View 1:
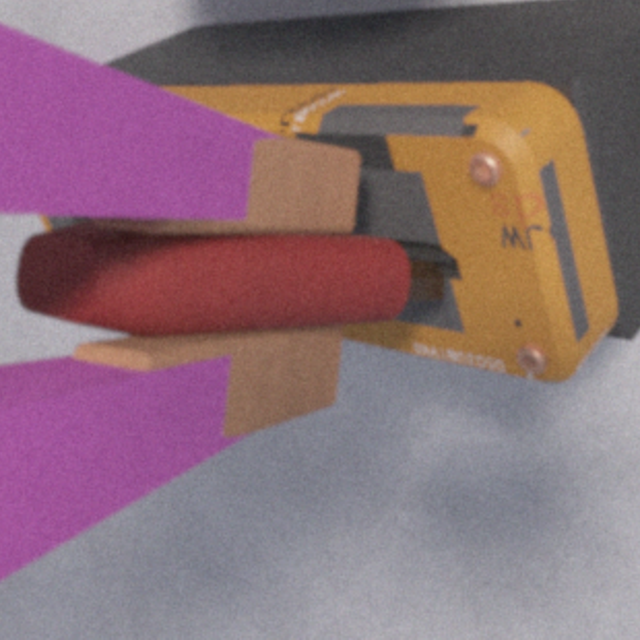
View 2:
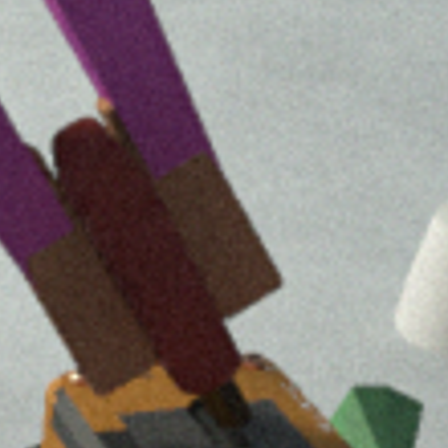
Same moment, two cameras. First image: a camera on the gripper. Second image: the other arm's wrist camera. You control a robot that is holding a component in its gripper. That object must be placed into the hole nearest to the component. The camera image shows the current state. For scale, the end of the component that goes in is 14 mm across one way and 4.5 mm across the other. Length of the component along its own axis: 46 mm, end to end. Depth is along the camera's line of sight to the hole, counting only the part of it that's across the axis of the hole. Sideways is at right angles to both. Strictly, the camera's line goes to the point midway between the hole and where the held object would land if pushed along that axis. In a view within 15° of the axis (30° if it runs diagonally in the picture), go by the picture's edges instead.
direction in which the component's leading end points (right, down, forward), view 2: [0.41, 0.77, 0.49]
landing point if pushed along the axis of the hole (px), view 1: (417, 262)
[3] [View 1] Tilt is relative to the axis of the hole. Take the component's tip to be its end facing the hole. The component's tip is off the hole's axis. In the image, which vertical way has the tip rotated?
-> Down
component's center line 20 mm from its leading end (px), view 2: (165, 296)
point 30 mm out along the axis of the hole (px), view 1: (244, 400)
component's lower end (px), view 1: (403, 274)
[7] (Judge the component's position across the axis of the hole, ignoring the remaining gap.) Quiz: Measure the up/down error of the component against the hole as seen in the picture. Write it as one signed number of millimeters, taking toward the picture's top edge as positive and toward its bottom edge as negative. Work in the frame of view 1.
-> -1 mm
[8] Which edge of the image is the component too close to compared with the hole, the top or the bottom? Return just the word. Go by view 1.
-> bottom
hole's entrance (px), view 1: (413, 257)
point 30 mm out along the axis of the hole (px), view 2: (238, 225)
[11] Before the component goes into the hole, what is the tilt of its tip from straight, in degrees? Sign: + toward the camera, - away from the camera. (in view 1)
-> -18.5°
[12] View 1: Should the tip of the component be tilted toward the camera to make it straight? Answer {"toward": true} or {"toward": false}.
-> {"toward": true}
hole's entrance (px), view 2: (215, 423)
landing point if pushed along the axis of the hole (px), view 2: (219, 422)
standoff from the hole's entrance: 3 mm
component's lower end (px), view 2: (221, 403)
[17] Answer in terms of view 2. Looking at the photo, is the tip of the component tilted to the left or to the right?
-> To the right.
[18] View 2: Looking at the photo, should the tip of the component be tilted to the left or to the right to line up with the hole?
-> To the left.
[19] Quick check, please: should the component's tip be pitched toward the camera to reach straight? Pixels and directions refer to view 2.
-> Yes
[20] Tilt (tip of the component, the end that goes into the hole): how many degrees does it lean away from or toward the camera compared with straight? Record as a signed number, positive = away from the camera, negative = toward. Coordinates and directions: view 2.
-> 14.8°
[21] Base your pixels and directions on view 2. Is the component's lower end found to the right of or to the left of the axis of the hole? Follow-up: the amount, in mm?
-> right, 1 mm
